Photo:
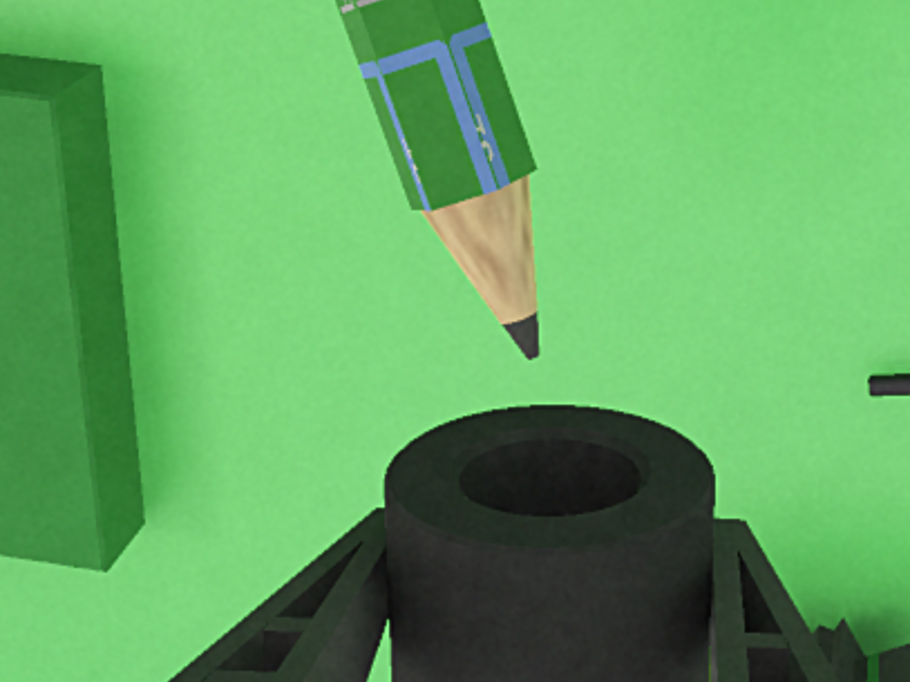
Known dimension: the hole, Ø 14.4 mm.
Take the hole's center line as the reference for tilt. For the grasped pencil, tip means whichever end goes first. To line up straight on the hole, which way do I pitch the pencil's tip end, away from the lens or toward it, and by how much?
Away from the lens, 8°
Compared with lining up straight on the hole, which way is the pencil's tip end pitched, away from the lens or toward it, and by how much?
Toward the lens, 8°
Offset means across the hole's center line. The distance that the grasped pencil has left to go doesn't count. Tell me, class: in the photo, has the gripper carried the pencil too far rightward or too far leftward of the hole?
It has carried it too far leftward.
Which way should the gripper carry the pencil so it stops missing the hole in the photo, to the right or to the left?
It should carry it to the right.
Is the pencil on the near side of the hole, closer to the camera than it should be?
Yes
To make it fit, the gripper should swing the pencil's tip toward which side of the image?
Left
